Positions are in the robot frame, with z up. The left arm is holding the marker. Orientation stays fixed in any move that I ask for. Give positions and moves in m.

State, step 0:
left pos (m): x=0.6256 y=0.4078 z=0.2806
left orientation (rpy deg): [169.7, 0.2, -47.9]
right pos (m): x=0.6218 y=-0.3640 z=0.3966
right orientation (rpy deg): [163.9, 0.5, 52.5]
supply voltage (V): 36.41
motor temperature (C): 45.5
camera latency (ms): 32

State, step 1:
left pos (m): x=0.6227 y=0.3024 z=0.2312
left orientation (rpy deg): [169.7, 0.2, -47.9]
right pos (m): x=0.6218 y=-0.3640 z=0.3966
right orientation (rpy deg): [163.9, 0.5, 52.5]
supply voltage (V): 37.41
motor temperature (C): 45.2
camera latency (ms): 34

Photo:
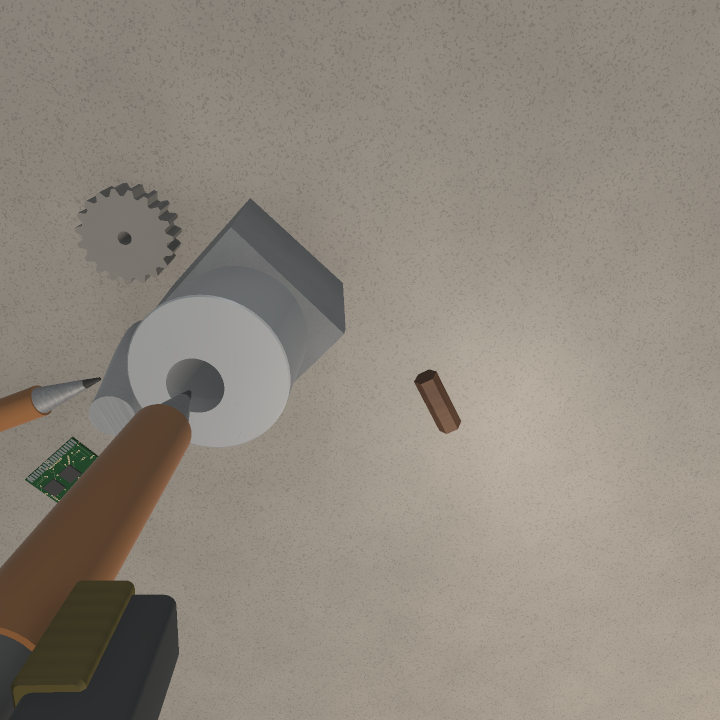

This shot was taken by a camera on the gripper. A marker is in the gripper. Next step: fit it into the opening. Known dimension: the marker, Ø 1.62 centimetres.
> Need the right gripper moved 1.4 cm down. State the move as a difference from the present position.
x=0.0000 y=0.0000 z=-0.0140
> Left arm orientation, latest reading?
[169.7, 0.2, -47.9]
